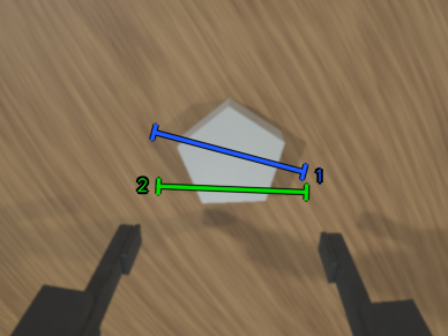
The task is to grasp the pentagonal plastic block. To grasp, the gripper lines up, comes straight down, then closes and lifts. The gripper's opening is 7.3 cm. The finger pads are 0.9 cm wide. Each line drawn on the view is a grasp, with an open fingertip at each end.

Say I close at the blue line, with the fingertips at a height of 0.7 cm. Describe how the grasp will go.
It's held firmly, and lifts cleanly.
